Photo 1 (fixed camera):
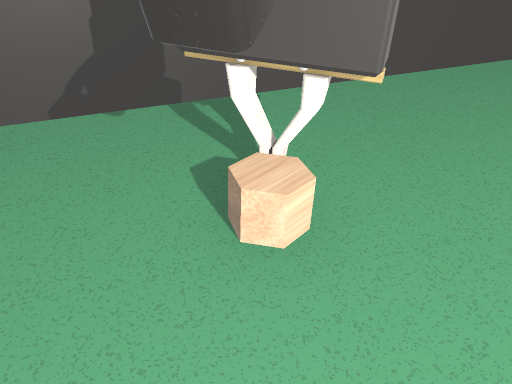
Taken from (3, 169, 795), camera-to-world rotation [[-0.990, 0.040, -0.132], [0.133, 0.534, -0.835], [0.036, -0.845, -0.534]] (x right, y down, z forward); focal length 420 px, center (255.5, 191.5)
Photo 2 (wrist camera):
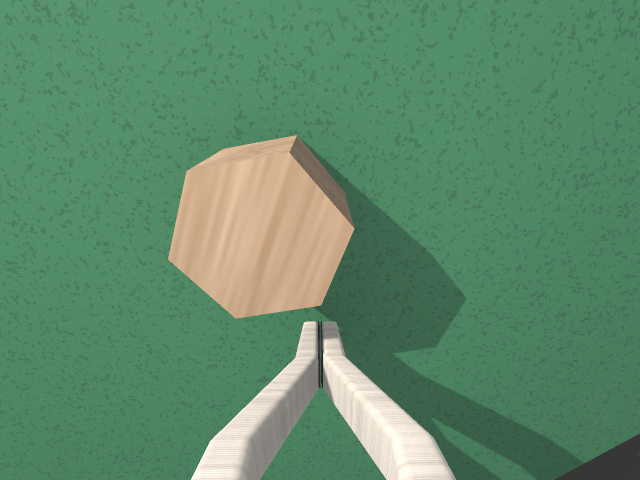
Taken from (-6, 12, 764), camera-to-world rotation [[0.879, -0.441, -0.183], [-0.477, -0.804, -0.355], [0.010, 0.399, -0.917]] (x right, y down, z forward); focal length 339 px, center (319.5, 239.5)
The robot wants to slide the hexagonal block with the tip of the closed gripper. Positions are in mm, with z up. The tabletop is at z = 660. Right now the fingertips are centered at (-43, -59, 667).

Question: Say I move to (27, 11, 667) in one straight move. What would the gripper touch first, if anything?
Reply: The hexagonal block

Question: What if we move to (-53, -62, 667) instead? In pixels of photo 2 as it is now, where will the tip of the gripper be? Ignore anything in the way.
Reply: (298, 354)

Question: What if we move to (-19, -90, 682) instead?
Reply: (426, 403)
